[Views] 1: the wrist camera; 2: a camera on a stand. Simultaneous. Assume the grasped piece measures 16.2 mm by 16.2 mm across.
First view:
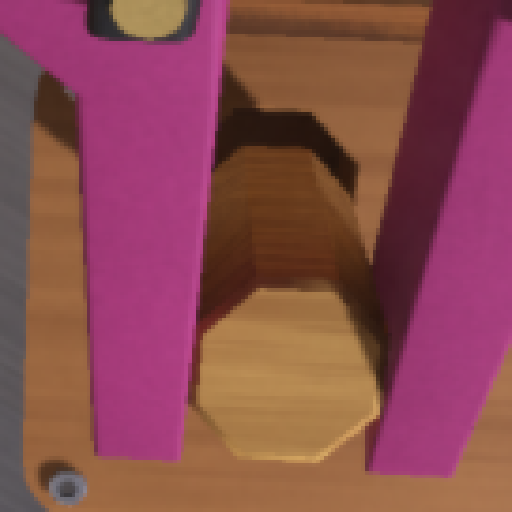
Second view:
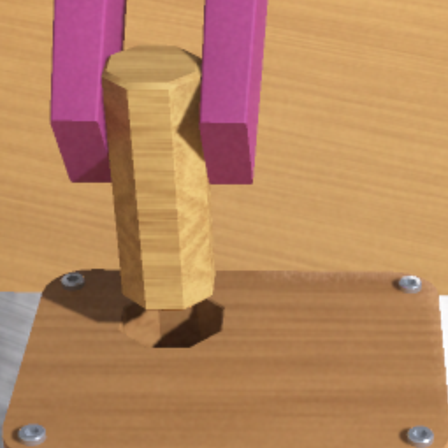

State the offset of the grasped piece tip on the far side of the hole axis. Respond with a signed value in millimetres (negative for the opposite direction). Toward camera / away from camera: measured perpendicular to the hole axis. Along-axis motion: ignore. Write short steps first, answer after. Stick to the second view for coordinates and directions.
The second view: tip at (169, 288), hole at (172, 318)
The first view: tip at (268, 222), hole at (266, 196)
Let g be the gap along the axis, d the offset away from the second view's camera, and s the offset to the right in the second view
s ≈ -0.1 mm
In the second view it looks 5.5 mm out along the axis: 0.83 g + 0.56 d = 5.5
In the first view it looks 2.7 mm out along the axis: 0.27 g - 0.96 d + 0.09 s = 2.7
Solving: g = 7.2 mm, d = -0.8 mm
Answer: -0.8
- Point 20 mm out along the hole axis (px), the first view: (274, 252)
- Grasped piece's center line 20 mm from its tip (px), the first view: (276, 283)
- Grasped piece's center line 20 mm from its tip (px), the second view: (162, 192)
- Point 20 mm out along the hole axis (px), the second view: (165, 225)
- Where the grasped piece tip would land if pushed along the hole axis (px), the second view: (172, 320)
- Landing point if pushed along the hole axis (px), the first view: (266, 203)

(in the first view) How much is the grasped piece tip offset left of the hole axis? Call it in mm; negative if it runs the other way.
0.2
